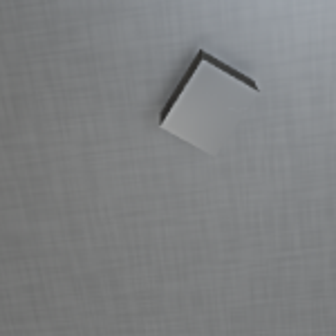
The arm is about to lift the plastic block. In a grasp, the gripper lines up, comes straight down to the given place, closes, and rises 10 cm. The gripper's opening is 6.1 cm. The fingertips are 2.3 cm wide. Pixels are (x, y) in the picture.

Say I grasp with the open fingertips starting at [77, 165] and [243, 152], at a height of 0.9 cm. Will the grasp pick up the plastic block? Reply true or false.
false
